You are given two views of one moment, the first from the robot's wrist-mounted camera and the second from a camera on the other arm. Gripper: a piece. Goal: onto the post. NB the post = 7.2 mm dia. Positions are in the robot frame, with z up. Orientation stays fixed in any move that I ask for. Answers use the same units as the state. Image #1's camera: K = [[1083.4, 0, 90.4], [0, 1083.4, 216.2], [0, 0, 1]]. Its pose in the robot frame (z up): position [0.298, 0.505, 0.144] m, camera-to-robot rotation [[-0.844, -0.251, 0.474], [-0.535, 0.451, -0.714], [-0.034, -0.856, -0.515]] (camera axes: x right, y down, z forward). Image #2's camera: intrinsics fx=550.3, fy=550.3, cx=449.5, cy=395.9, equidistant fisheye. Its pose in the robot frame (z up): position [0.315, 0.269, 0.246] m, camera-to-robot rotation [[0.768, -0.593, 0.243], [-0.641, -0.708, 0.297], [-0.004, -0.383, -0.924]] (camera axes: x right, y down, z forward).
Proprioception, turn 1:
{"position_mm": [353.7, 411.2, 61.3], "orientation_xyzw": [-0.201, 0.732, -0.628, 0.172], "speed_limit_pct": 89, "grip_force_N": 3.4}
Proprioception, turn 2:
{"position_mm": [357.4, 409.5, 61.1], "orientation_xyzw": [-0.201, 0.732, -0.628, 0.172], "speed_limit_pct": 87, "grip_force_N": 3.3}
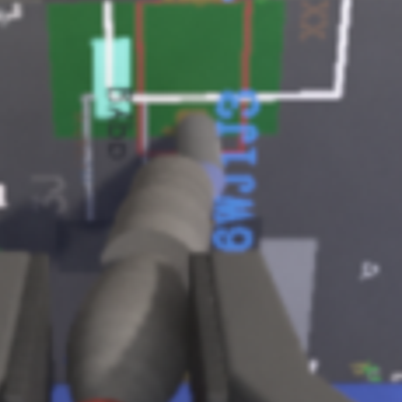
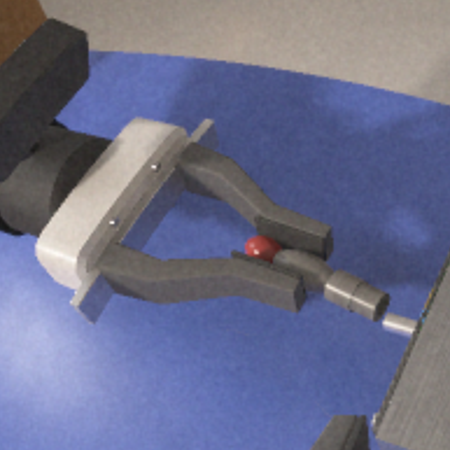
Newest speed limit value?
87%
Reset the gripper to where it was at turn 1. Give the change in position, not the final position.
[-3.7, 1.7, 0.2]
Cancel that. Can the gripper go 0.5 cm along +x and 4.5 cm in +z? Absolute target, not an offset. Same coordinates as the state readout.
[362.4, 409.5, 106.1]
